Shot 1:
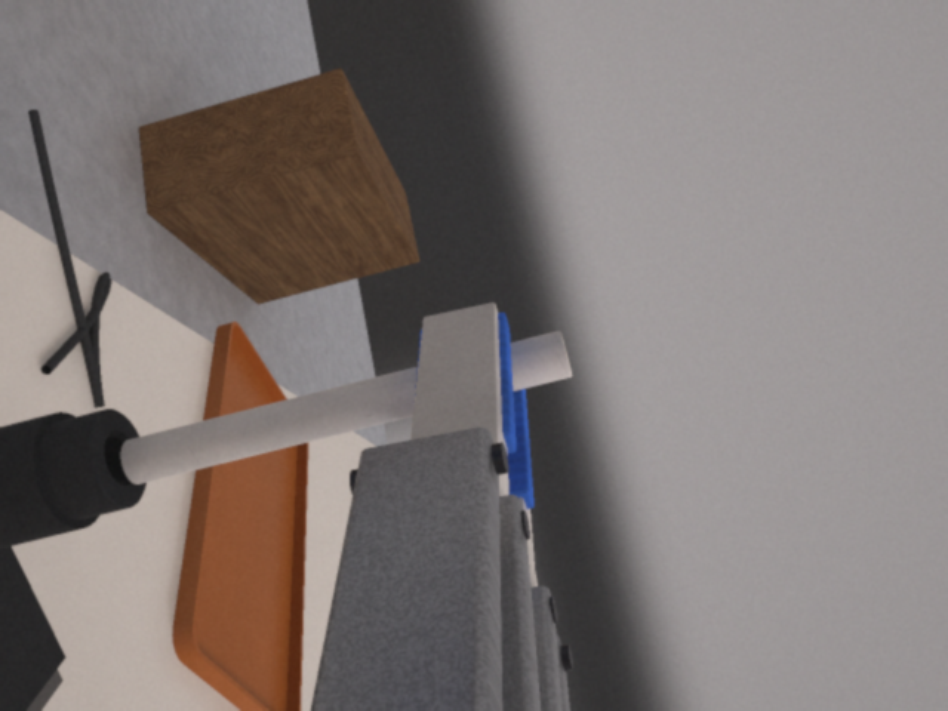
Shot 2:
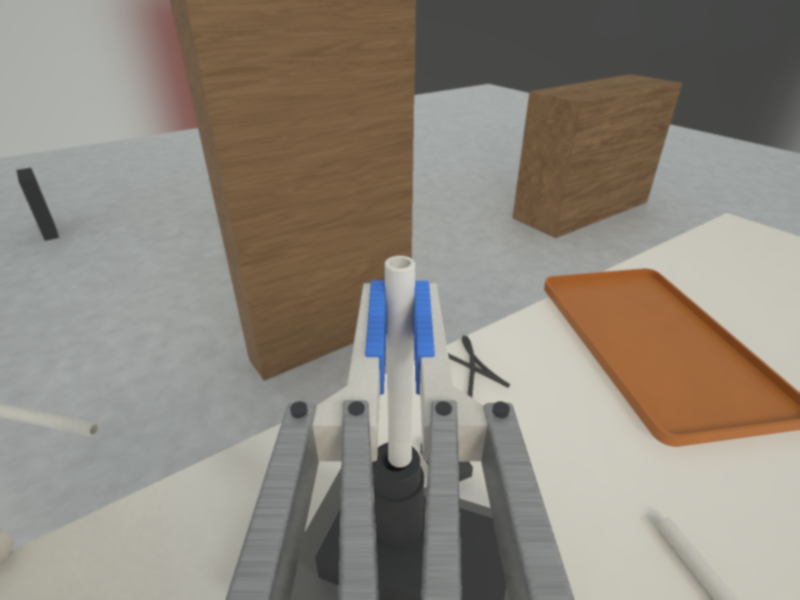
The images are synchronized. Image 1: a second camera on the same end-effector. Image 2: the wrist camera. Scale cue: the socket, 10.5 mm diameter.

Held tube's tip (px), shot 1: (133, 461)
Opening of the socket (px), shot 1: (121, 457)
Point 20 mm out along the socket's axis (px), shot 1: (205, 436)
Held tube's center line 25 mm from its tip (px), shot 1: (239, 435)
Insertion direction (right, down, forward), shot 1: [-0.97, 0.24, 0.09]
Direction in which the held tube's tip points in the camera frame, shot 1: [-0.97, 0.24, 0.09]
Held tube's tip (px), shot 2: (399, 457)
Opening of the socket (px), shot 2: (395, 460)
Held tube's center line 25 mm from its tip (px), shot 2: (399, 418)
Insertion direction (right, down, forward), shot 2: [0.00, 0.83, 0.55]
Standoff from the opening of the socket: 2.0 mm
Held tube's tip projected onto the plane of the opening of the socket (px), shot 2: (399, 460)
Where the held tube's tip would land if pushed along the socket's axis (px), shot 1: (125, 464)
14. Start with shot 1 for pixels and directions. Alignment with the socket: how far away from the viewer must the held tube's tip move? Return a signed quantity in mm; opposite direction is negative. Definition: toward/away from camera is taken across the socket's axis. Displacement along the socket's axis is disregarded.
-1.2
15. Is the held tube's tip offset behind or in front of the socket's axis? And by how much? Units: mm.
1.2 mm behind
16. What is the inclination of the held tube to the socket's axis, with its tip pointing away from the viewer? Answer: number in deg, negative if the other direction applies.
0
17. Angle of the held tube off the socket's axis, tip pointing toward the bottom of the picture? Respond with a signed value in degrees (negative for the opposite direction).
0
